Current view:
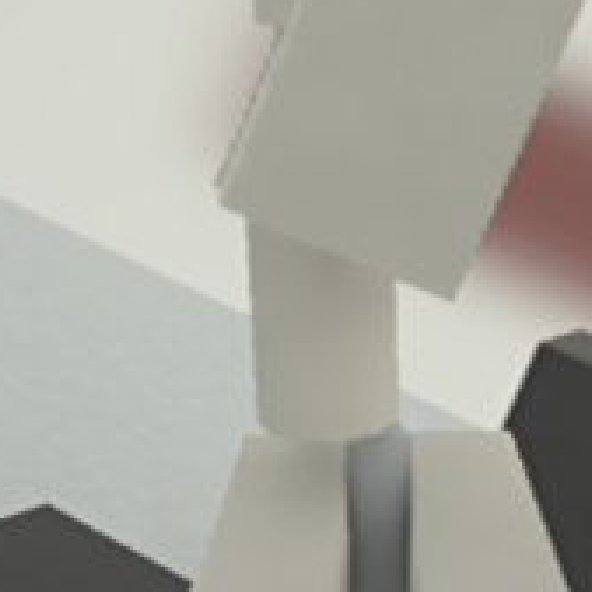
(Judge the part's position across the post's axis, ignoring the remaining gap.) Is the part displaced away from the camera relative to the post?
No

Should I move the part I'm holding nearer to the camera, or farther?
I should move it farther.

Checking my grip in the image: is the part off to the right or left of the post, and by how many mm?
Left, 4 mm

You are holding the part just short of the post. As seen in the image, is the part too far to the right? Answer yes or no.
No

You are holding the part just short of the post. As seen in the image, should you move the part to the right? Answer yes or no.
Yes

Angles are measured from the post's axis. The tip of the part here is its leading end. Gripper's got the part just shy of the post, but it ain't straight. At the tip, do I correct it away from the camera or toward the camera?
Toward
